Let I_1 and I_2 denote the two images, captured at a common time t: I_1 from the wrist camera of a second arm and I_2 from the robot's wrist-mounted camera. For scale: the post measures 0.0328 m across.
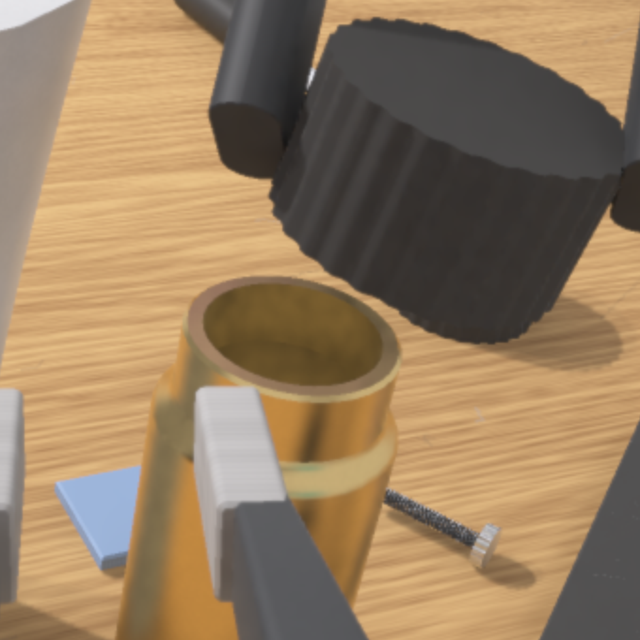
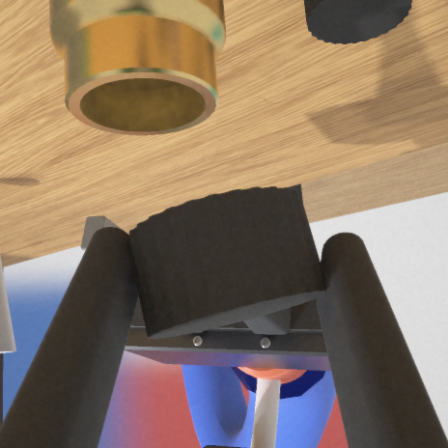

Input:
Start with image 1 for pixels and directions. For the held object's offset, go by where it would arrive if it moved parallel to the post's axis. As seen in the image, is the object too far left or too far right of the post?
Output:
Too far right

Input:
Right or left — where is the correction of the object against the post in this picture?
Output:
Left

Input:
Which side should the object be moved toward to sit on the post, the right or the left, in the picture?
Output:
left

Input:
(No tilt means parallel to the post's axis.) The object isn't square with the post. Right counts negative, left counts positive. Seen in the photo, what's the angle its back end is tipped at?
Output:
-10°

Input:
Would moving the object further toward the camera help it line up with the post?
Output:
No
